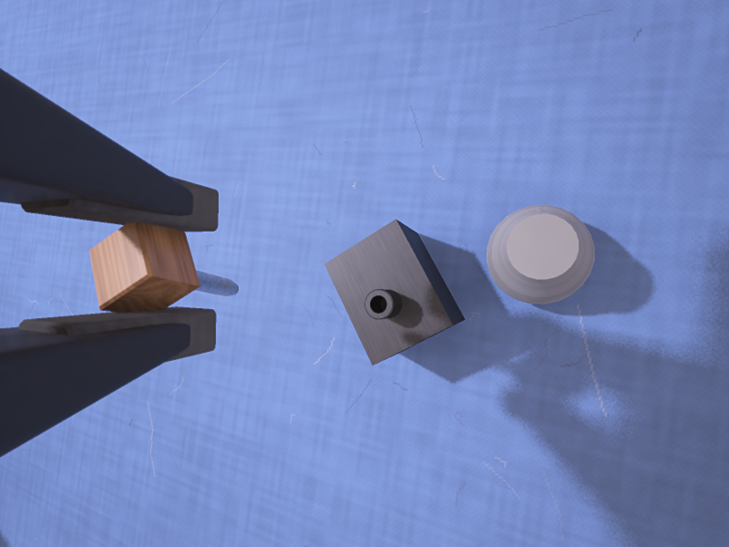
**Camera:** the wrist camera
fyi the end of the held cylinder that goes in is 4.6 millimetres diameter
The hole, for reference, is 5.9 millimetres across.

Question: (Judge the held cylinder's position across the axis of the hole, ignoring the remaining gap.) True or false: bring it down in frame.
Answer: True
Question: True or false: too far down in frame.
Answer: False
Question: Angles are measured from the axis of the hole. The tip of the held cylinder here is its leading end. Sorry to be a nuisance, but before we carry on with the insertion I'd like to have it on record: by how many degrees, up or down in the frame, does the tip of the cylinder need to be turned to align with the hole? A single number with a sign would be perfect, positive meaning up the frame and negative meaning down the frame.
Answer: +8°
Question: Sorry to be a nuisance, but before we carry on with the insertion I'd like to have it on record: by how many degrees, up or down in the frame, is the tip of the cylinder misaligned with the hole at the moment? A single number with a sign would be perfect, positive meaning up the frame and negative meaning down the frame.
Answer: -8°
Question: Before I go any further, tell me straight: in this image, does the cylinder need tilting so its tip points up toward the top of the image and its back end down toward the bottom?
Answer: Yes
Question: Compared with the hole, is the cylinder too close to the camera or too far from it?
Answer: Too far
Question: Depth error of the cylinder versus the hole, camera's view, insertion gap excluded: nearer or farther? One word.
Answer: farther
